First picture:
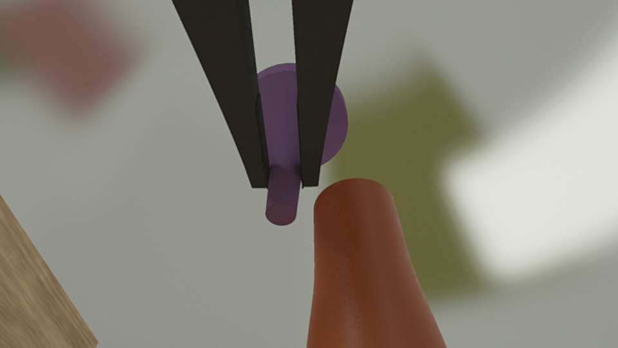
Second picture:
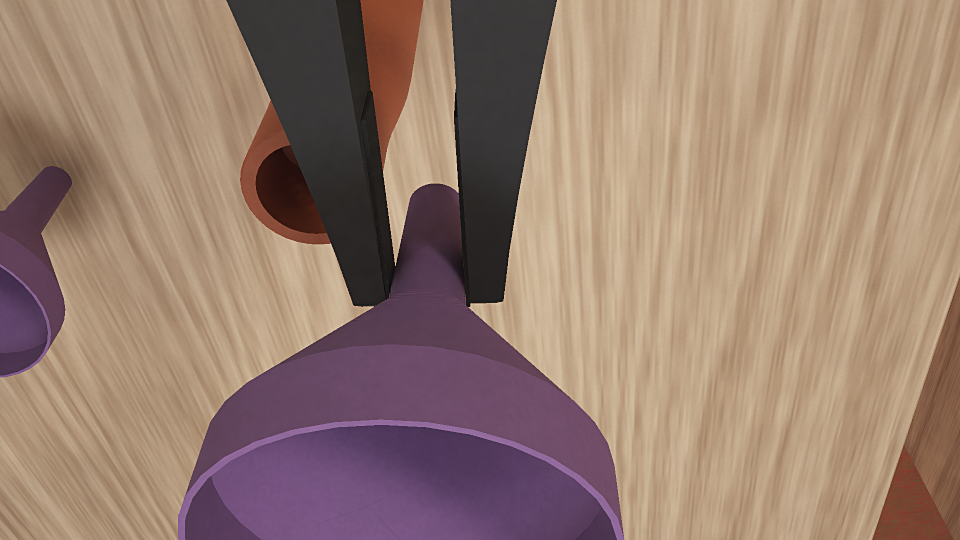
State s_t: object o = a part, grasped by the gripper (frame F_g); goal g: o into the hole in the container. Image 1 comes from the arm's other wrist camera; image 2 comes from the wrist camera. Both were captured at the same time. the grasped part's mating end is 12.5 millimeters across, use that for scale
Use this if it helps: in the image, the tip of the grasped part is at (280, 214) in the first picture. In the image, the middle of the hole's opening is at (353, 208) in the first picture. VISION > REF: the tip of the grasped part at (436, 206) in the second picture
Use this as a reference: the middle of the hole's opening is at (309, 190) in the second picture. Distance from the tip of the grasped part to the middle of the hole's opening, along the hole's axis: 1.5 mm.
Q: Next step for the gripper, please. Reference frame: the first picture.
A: Swing the part's back end 3° to the near side, pivoting on its tip. Shift the part 2.3 cm right and 0.3 cm to the near side. Then push it straight in.
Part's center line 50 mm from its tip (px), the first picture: (290, 136)
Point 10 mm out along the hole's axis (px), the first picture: (350, 187)
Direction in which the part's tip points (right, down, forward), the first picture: [-0.02, 0.58, -0.81]
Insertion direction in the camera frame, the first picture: [0.00, 0.62, -0.78]
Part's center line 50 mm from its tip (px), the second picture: (415, 425)
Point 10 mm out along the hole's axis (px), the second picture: (299, 221)
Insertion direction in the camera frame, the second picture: [0.00, -0.62, 0.78]
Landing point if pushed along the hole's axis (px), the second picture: (436, 201)
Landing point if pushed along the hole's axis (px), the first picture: (280, 217)
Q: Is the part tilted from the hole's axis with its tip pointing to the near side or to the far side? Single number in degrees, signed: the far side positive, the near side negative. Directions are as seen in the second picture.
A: -3
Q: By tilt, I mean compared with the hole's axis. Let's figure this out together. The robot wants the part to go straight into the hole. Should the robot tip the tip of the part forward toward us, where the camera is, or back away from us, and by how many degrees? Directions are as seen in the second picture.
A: Back away from us, 3 degrees.
